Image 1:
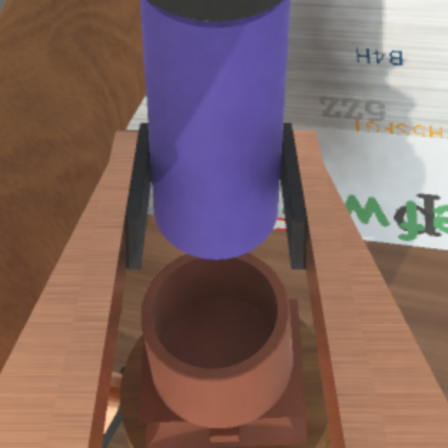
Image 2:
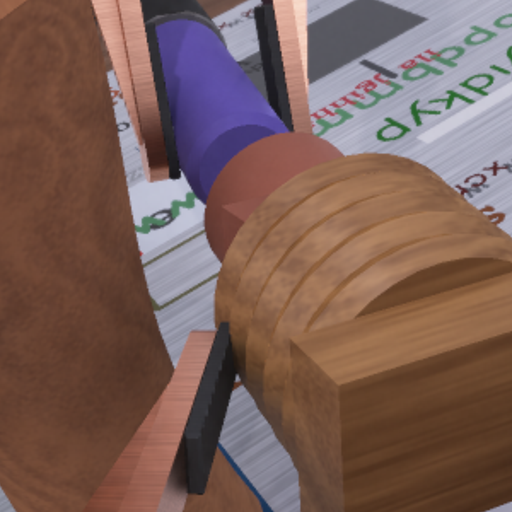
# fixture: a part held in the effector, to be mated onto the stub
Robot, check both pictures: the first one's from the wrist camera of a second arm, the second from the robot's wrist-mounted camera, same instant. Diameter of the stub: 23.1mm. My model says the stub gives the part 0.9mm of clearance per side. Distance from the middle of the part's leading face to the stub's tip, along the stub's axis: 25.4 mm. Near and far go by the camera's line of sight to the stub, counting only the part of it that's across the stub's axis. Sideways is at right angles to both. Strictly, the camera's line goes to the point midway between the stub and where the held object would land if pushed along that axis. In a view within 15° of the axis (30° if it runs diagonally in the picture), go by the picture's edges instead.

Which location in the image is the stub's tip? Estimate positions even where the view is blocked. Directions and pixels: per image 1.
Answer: (215, 211)

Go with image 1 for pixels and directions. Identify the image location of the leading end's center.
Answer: (214, 309)

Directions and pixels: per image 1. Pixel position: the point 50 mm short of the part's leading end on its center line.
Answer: (232, 434)

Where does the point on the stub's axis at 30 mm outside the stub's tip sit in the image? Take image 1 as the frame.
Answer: (216, 302)

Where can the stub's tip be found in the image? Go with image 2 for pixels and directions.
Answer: (245, 167)

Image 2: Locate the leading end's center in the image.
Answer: (280, 206)

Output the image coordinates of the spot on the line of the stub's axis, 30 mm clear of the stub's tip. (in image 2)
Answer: (291, 239)

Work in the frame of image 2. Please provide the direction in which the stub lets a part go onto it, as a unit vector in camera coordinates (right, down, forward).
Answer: [-0.34, -0.40, 0.85]

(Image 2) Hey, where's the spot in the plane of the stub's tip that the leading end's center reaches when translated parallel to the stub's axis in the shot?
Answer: (242, 148)

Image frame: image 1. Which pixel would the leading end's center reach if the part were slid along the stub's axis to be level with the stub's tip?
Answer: (214, 232)

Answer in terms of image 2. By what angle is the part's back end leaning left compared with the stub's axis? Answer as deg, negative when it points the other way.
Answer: -4

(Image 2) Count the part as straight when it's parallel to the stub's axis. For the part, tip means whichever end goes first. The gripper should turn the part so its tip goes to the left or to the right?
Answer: So the tip goes to the right.

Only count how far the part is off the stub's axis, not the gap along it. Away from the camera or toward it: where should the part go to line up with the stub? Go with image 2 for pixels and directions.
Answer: Away from it

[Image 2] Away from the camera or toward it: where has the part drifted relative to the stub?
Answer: Toward it

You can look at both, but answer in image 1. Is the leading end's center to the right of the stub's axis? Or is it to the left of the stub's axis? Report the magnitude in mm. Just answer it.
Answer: 0 mm
